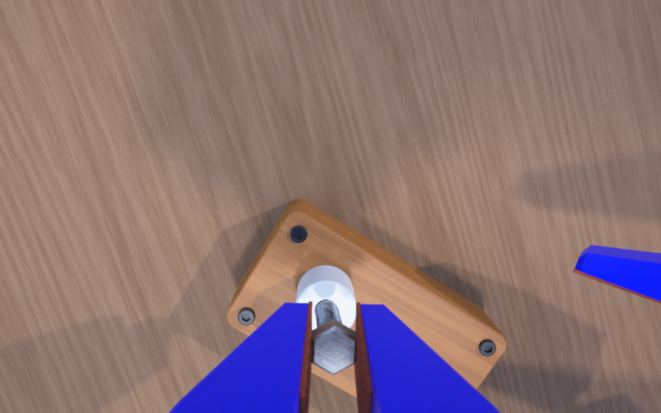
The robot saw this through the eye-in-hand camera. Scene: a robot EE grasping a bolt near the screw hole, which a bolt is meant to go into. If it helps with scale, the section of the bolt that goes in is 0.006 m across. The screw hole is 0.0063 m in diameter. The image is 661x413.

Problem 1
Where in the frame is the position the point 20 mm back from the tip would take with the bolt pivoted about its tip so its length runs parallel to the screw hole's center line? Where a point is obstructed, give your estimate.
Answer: (328, 344)
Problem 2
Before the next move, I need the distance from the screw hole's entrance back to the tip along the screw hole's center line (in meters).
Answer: 0.0100 m
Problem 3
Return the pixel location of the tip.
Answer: (326, 311)
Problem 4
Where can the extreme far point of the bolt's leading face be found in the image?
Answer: (327, 322)
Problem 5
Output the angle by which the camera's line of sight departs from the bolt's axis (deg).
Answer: 20°
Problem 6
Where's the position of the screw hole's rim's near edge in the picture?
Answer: (325, 299)
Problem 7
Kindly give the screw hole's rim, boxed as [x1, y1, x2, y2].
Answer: [314, 299, 337, 321]
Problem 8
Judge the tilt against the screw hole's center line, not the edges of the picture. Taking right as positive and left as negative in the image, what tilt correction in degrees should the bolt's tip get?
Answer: 3°
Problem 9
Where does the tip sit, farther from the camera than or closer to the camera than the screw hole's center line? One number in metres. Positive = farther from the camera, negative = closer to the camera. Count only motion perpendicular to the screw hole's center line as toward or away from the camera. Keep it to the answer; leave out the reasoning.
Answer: -0.0035
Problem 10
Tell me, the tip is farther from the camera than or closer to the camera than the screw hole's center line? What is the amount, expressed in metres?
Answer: closer, 0.0035 m
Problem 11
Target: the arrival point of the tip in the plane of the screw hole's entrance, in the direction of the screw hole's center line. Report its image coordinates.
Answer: (326, 298)
